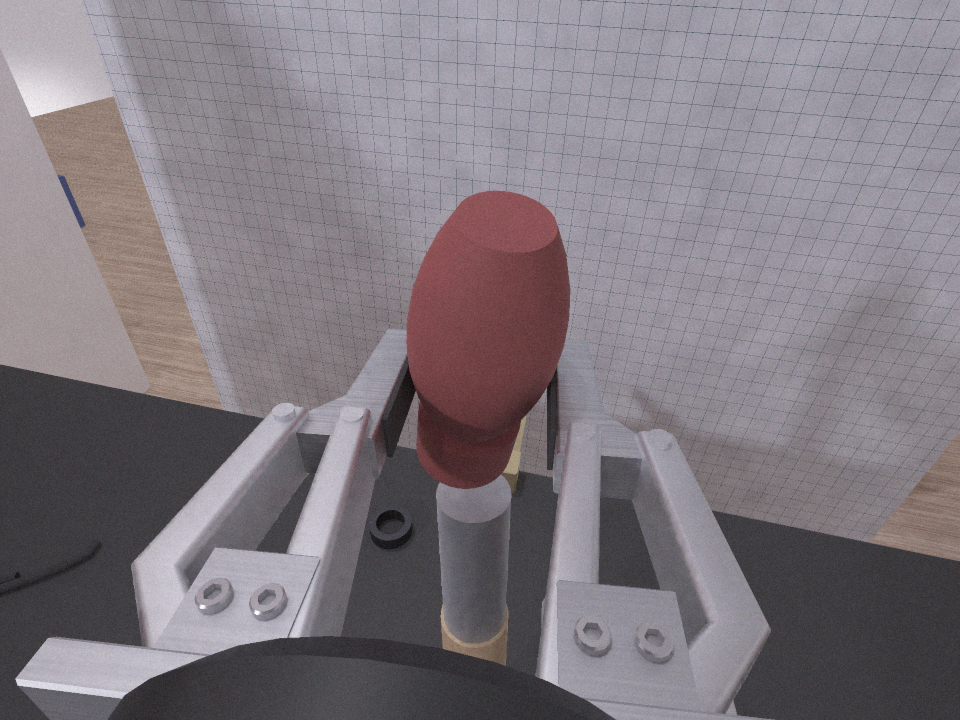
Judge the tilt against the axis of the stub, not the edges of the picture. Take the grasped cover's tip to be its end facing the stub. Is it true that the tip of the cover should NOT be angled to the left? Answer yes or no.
yes
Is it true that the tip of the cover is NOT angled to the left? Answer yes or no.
no
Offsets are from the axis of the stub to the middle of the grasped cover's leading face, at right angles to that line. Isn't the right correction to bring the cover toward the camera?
Yes
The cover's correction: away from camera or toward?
Toward the camera.
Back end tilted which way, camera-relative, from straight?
Toward the camera.
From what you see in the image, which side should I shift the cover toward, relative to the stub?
The right
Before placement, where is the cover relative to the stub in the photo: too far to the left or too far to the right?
It's too far to the left.
